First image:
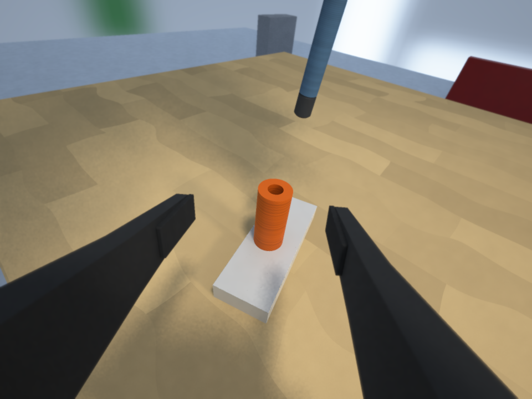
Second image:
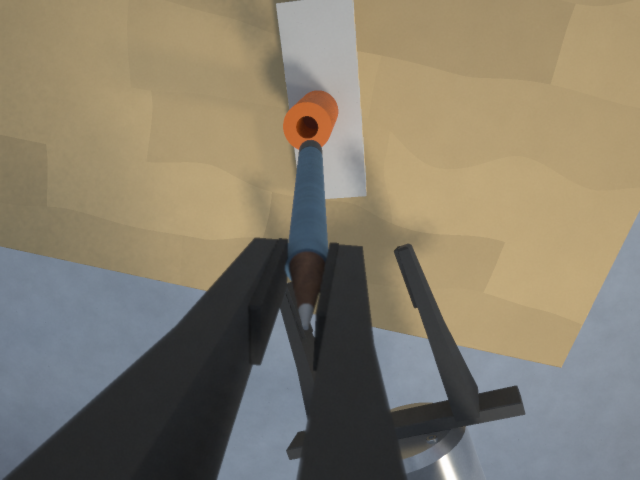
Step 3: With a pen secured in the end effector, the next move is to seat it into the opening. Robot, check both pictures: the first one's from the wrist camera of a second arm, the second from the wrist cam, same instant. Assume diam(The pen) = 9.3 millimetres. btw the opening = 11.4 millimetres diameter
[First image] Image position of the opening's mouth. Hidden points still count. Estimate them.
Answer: [275, 189]
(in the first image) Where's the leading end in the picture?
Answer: [301, 114]
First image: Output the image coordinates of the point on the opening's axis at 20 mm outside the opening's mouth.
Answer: [279, 165]
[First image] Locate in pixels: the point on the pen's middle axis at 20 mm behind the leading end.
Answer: [313, 76]
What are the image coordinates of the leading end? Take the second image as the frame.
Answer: [310, 150]
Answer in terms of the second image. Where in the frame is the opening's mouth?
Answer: [307, 127]
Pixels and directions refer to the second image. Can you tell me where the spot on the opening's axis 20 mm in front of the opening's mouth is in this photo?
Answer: [301, 135]
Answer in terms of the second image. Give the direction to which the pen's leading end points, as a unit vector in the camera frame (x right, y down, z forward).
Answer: [-0.01, -0.42, 0.91]
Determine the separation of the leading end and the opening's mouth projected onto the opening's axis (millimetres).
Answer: 56.2
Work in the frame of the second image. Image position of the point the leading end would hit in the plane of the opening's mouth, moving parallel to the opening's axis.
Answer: [323, 125]
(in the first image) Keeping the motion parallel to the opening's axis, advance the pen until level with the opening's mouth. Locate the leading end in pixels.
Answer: [286, 193]
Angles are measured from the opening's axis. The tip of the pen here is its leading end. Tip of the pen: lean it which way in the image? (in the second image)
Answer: Right
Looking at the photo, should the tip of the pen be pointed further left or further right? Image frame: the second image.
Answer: It should be pointed further right.
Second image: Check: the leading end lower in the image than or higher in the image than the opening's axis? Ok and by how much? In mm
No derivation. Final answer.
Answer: 1.0 mm higher
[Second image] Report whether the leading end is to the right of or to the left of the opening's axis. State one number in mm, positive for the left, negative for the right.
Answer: -8.4
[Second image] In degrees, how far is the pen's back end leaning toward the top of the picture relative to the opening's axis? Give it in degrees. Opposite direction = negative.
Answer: -2
